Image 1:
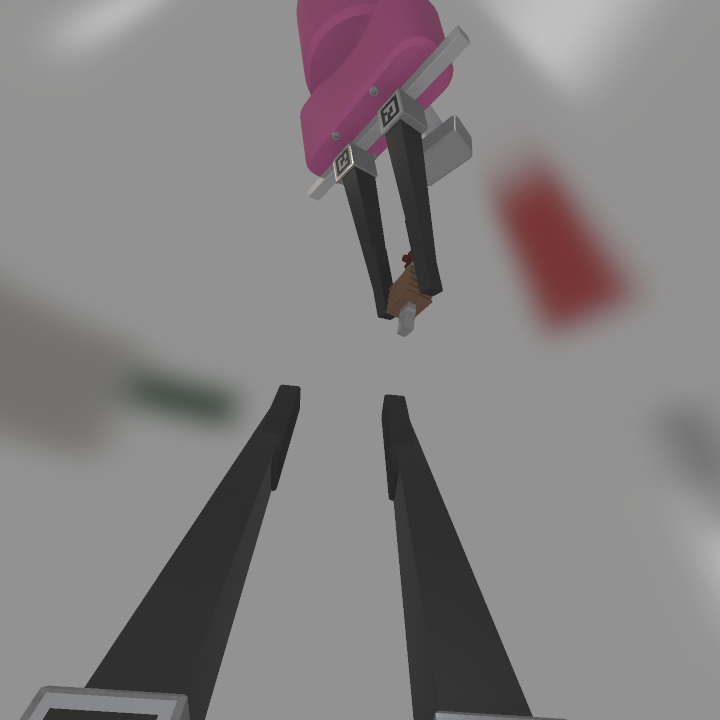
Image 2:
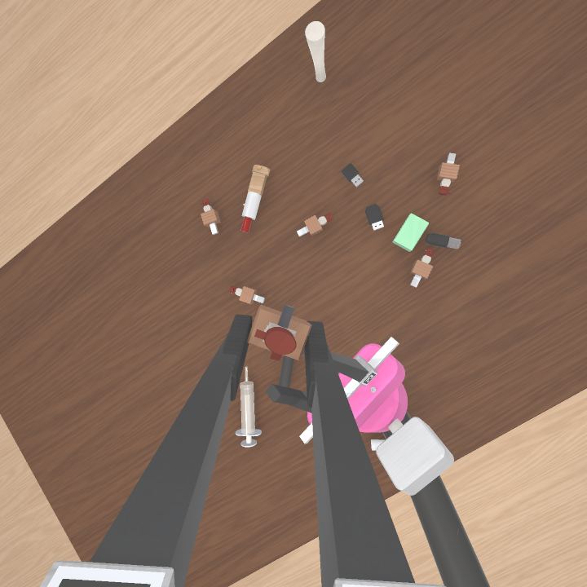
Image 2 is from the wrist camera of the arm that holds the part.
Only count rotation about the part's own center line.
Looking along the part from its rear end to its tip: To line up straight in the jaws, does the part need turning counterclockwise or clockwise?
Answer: Counterclockwise
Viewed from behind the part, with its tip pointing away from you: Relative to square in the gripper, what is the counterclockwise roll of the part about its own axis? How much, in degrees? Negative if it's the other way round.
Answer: -14
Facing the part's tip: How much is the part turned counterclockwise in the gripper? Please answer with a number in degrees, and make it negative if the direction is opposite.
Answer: +14
